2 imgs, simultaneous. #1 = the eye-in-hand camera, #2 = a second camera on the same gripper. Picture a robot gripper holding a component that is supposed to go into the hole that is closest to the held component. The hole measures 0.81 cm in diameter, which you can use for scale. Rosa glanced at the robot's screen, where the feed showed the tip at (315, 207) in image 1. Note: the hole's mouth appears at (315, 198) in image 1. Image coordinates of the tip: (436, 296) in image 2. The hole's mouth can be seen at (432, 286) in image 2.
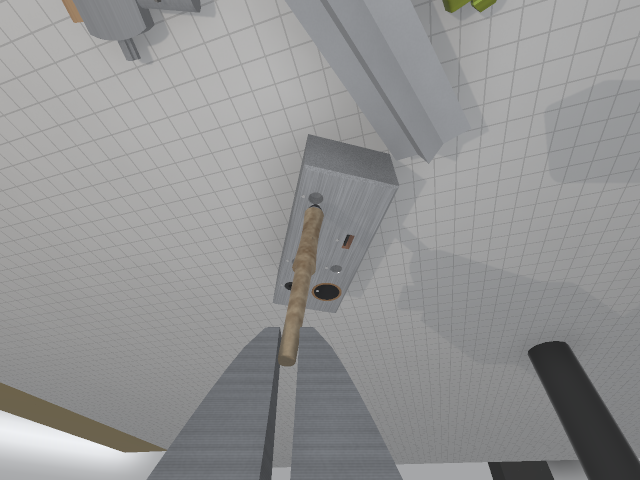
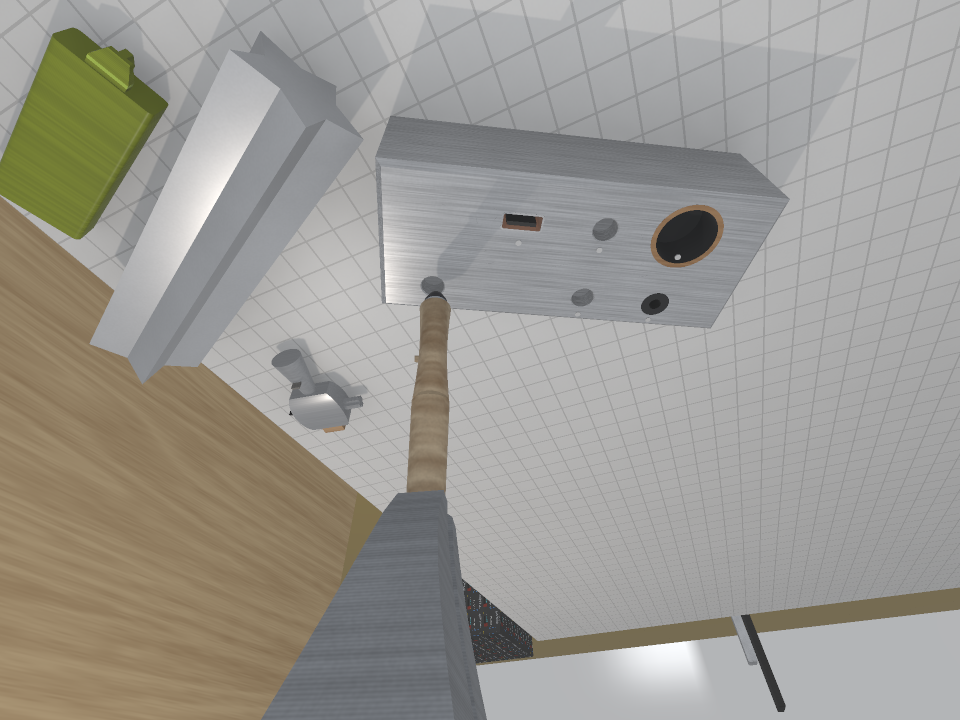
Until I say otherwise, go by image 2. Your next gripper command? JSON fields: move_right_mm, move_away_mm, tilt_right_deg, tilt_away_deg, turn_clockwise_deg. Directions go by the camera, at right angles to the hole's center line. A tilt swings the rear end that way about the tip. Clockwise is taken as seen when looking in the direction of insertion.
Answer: {"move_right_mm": -1.4, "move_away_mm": 0.4, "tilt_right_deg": -1, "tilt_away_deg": -4, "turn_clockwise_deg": 0}
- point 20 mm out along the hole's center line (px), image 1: (314, 221)
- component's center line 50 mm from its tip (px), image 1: (302, 277)
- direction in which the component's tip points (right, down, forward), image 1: [0.10, -0.68, 0.72]
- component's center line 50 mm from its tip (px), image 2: (429, 415)
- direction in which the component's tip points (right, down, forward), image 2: [-0.02, -0.76, 0.65]
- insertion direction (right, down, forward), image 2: [-0.01, -0.71, 0.71]
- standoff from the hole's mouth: 6.2 mm
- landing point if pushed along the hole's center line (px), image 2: (436, 285)
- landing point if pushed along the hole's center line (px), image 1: (316, 201)
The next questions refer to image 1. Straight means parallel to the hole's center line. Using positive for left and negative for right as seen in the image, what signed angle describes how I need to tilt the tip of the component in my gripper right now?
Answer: 4°
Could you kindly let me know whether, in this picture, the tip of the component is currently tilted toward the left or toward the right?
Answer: The tip is tilted toward the right.
